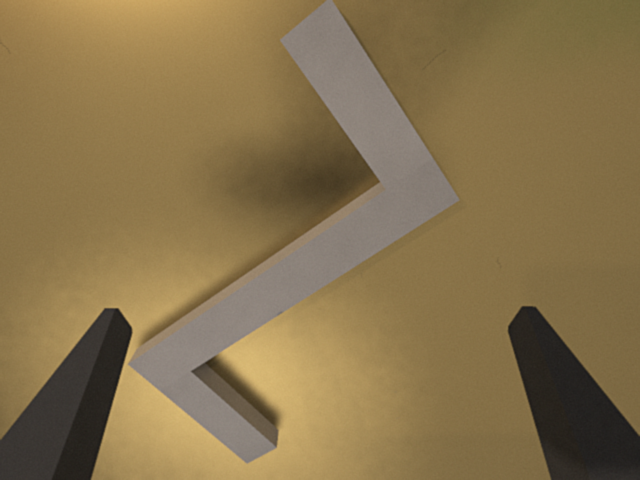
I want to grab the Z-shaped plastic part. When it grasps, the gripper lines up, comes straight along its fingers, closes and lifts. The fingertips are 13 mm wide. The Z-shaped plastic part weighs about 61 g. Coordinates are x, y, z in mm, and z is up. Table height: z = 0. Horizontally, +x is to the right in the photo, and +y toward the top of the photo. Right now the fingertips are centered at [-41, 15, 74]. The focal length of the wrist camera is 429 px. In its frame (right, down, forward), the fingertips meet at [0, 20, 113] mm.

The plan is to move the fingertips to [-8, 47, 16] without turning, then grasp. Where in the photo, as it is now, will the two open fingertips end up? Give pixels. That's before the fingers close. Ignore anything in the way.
[265, 146] and [556, 145]

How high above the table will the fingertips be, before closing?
16 mm

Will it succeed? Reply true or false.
false

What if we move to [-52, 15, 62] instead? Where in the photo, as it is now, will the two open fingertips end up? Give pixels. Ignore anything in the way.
[101, 293] and [457, 292]

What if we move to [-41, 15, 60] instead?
[145, 289] and [494, 287]

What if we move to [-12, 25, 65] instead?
[236, 267] and [610, 265]

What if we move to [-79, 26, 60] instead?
[2, 257] and [367, 256]

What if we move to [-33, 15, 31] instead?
[196, 245] and [486, 244]

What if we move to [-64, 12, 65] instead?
[57, 308] and [417, 307]

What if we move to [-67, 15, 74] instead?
[26, 318] and [416, 316]
